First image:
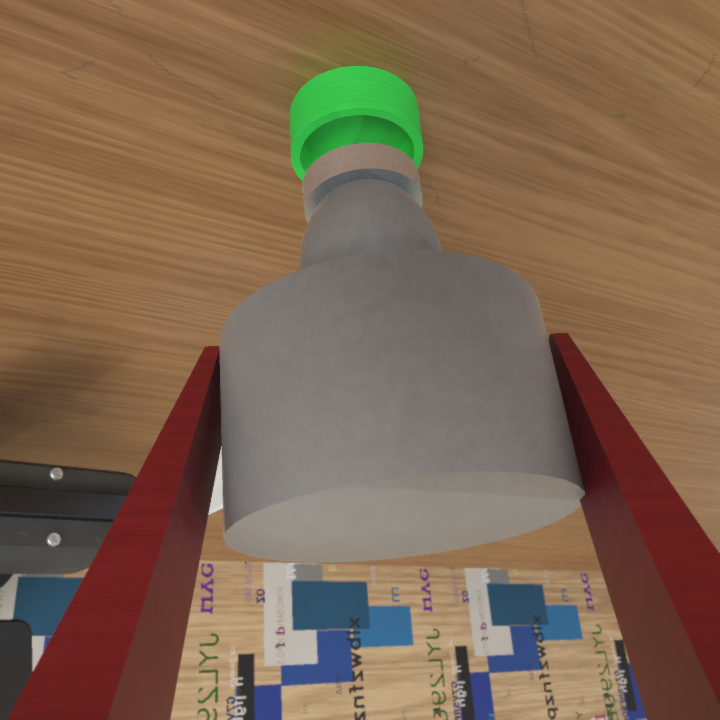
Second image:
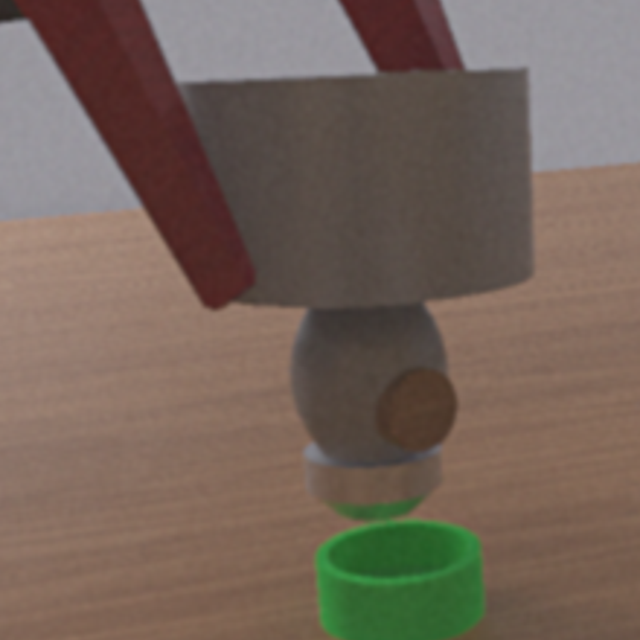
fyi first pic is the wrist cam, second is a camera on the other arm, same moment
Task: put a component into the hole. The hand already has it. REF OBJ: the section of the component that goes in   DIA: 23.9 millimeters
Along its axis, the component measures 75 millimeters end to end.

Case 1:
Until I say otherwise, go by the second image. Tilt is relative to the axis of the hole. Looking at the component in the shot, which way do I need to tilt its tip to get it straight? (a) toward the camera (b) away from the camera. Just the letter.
b
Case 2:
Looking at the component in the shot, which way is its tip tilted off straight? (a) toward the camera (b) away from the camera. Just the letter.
a
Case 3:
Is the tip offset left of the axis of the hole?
Yes
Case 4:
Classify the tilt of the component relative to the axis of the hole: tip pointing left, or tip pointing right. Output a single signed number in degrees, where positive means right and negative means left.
-1
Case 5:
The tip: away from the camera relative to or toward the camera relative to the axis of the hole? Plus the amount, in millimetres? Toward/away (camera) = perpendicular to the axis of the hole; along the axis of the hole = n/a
Away, 3.5 mm
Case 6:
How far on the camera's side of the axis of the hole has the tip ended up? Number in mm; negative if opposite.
-3.5
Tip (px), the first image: [358, 165]
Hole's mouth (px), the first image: [357, 156]
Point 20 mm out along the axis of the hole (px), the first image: [363, 233]
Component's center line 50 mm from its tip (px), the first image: [386, 386]
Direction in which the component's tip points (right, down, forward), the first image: [-0.10, -0.90, 0.43]
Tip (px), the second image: [375, 509]
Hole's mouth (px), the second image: [398, 549]
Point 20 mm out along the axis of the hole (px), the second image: [390, 439]
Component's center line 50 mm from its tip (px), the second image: [361, 224]
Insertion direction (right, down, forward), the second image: [0.06, 0.98, 0.19]
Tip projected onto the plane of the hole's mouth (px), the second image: [378, 543]
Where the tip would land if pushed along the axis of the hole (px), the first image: [356, 141]
